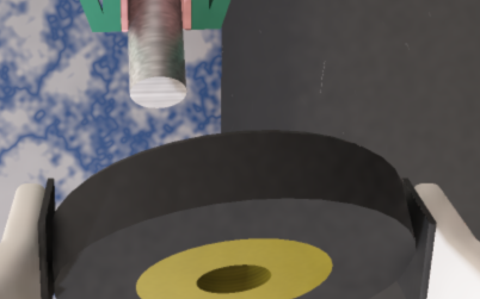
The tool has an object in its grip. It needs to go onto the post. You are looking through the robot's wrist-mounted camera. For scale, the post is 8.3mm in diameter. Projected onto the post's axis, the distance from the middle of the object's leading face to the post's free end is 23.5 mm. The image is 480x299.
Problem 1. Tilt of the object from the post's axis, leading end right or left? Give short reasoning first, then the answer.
Leading end at [224, 215]
10 mm back along its center line: [234, 286]
If it were straight, that would be at [230, 286]
The difference has a component of 4.5 px right
At about 7.95 px/mm, that's 4.5 / 7.95 = 0.6 mm
Its tail end leans asin(0.6 / 10) = 3° that way, so its leading end points left
=> left
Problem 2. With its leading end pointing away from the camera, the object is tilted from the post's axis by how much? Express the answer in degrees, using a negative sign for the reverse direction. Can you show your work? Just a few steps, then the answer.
If it were straight, the object would be seen about 64° from end-on
It's seen about 65° from end-on
Its tail end leans 65 - 64 = 1° farther from the camera, so its leading end points closer to the camera
=> -1
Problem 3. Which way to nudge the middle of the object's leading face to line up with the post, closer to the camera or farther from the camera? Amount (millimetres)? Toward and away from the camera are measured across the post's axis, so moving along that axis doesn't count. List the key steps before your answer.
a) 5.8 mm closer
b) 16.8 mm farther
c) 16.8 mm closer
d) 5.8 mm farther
Leading end at [224, 215], post at [158, 92]
Gap along the axis ≈ 23.5 mm
Pushed straight on, it lands at [213, 66]
Its miss has a component of 22.6 px closer to the camera
Scale that way ≈ 3.89 px/mm
Offset = 22.6 / 3.89 = 5.8 mm
=> d
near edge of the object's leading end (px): [225, 128]
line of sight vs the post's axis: 57°
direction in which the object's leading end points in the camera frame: [-0.09, -0.90, 0.44]
